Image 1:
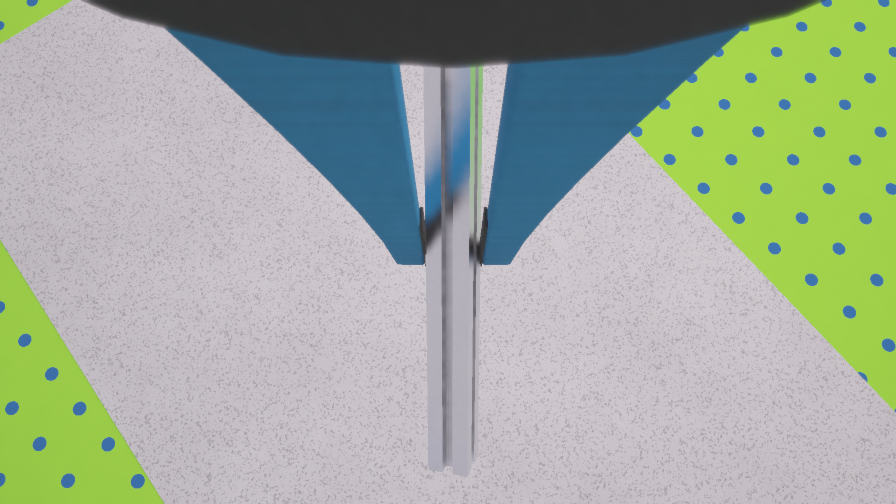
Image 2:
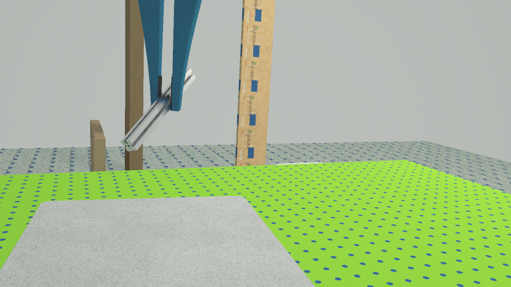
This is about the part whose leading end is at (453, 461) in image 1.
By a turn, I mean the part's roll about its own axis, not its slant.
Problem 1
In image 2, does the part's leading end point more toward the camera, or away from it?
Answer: Toward
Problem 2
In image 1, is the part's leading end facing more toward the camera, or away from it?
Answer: Away
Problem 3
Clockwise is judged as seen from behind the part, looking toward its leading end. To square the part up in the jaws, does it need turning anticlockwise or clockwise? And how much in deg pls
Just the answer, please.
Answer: Anticlockwise, 16.9°
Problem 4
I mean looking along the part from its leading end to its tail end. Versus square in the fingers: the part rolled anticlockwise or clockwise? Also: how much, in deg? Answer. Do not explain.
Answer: Anticlockwise, 16.9°
